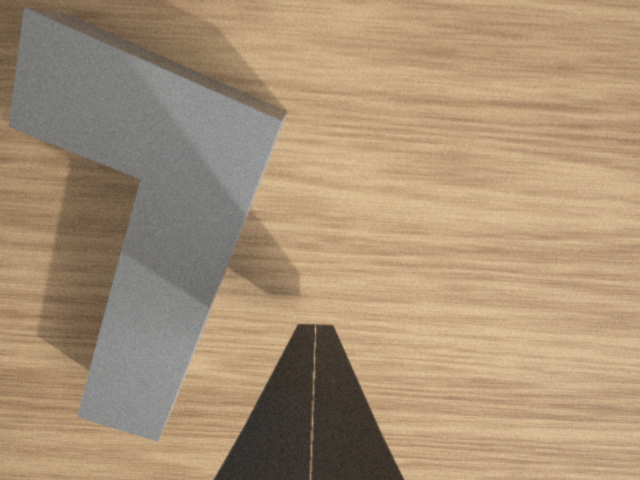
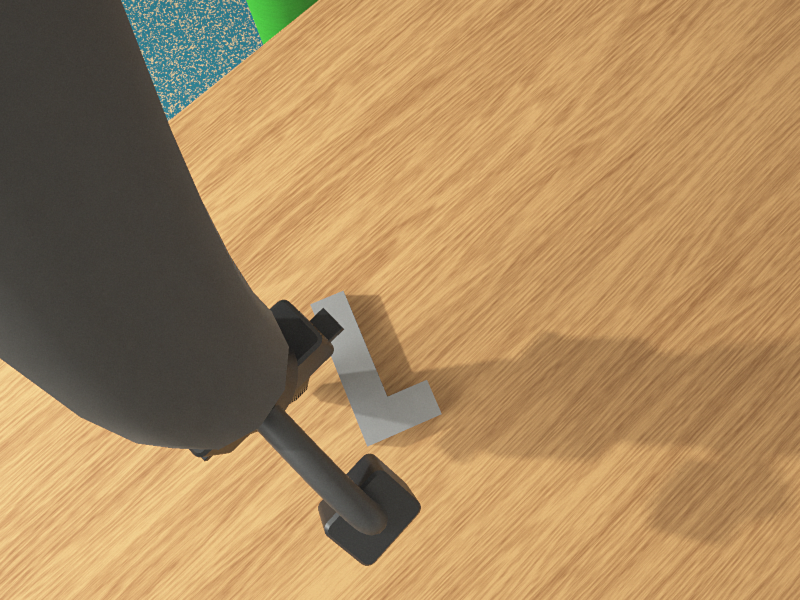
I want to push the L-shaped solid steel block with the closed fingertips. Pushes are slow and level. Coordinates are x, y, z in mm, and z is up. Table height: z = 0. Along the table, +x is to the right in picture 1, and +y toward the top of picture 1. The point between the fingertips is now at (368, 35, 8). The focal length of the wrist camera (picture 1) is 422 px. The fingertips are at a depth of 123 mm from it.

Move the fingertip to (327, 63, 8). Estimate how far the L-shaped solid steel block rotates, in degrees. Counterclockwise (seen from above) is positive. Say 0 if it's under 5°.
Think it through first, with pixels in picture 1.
The push goes from (315, 331) to (159, 243).
In picture 1, it goes mostly left.
The center of mass is at (159, 243).
The push's line passes through the center of mass.
Pushing left, through the center of mass, slides it with almost no turn.
Answer: 0
